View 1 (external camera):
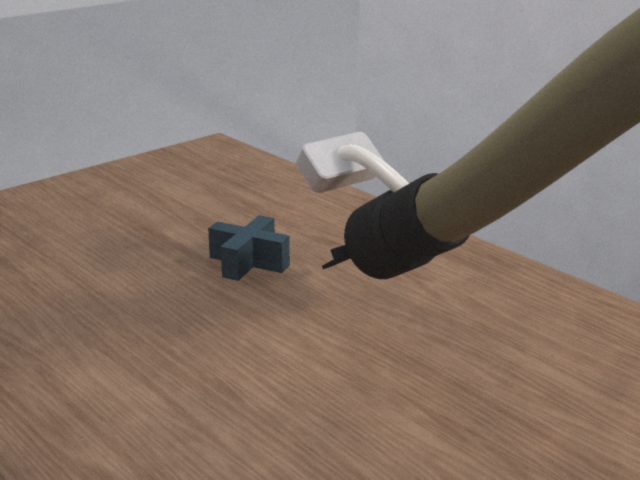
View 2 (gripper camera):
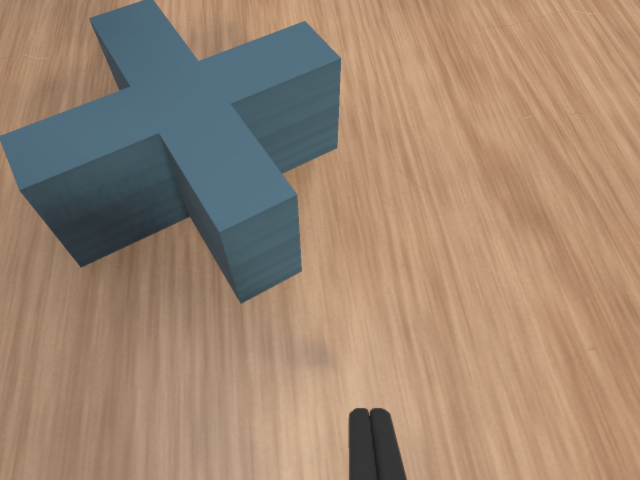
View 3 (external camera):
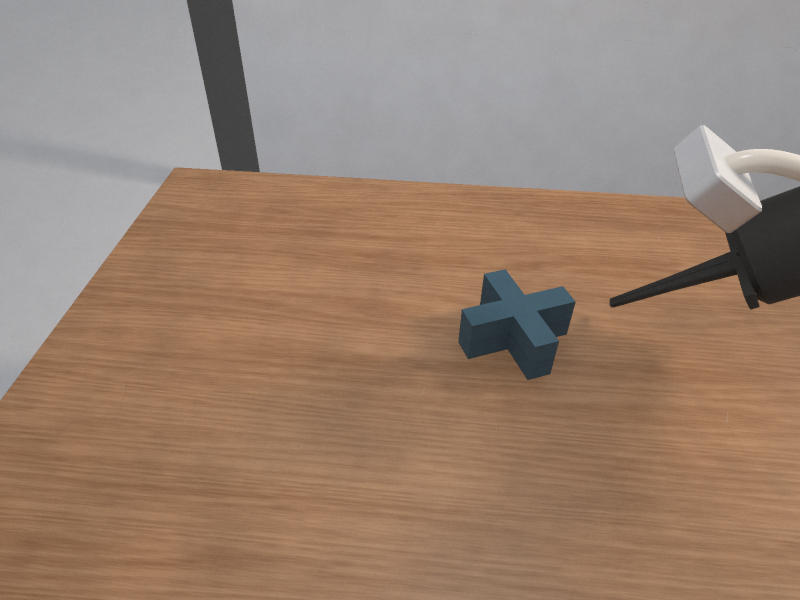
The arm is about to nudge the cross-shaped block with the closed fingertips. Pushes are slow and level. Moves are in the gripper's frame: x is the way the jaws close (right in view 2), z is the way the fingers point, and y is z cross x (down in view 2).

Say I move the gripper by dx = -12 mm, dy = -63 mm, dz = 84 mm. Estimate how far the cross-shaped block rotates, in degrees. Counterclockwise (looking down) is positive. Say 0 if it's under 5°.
23

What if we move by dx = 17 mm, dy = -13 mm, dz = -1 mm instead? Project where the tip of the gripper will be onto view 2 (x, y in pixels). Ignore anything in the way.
[460, 364]
